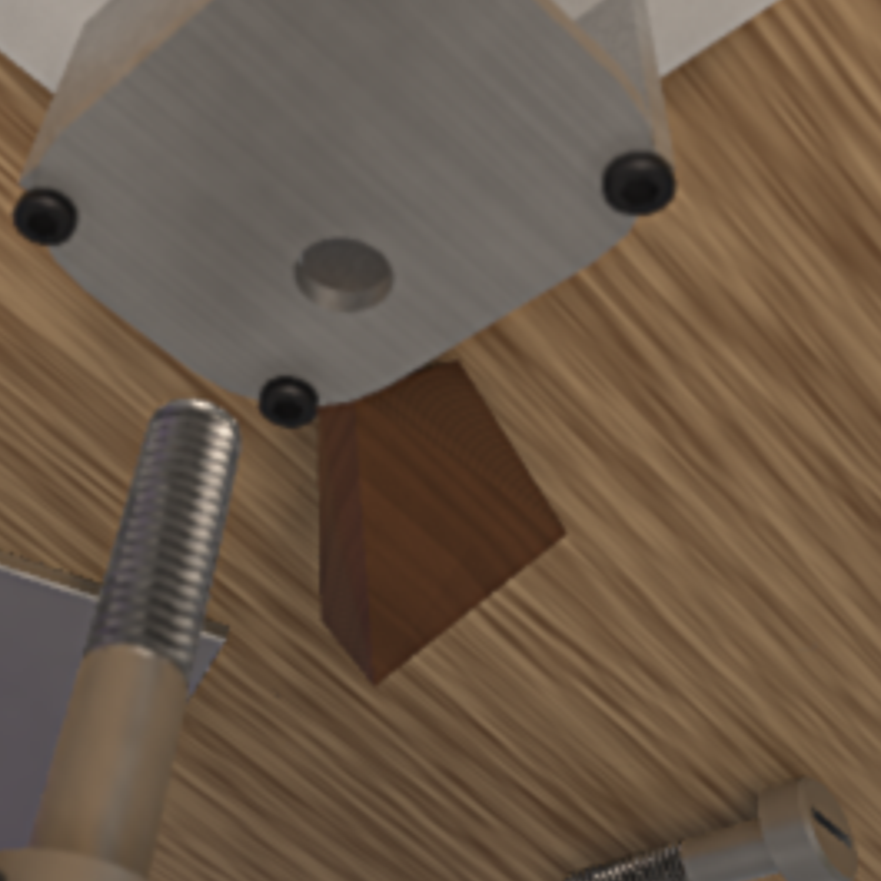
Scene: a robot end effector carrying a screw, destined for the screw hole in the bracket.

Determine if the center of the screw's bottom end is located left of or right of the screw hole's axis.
Left
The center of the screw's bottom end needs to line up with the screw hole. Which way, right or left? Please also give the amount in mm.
12.3 mm right
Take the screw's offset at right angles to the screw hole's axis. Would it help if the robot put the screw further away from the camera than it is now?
No
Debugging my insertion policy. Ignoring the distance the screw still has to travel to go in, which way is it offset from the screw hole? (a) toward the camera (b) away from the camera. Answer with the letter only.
b
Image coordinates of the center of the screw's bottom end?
[196, 430]
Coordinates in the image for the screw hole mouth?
[343, 276]
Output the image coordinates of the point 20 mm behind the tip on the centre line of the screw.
[156, 590]
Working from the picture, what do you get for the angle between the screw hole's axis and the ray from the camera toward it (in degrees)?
42
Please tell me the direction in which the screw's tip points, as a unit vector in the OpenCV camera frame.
[0.17, -0.58, 0.80]
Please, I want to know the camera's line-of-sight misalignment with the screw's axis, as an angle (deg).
48
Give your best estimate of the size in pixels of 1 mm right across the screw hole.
9.8
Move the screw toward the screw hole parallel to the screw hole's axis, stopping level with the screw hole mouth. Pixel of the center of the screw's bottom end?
[212, 352]
